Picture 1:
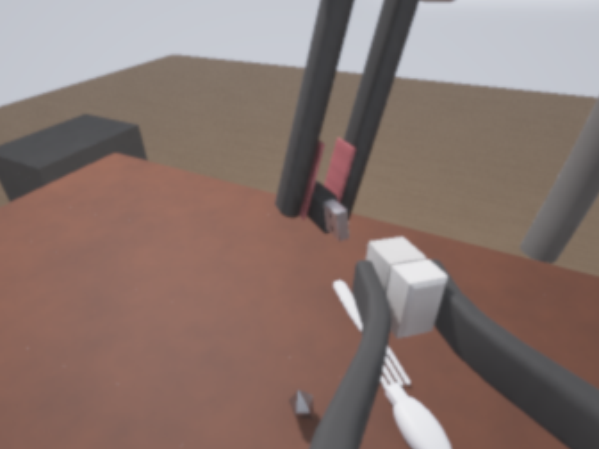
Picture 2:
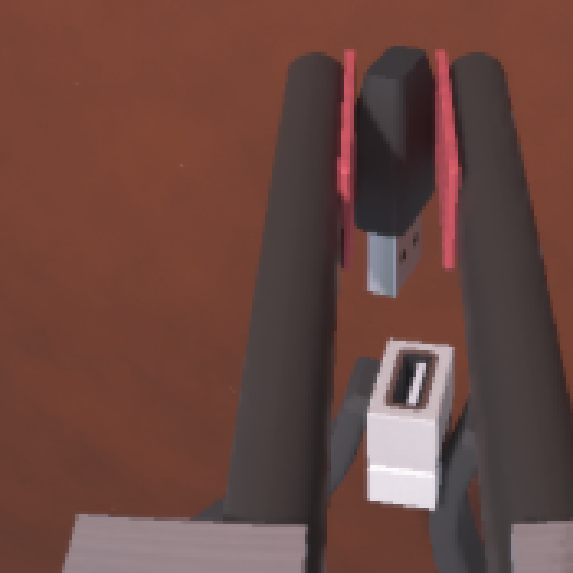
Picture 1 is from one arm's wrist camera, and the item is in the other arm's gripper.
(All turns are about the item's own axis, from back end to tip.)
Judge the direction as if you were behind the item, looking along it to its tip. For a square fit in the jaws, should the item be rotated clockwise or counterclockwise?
Counterclockwise
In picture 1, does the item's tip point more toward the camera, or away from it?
Toward
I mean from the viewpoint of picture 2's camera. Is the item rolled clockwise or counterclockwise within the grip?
Clockwise
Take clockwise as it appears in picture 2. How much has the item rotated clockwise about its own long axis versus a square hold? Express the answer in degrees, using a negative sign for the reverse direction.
+22
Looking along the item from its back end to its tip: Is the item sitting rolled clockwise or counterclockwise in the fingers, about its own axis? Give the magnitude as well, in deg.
22 degrees clockwise
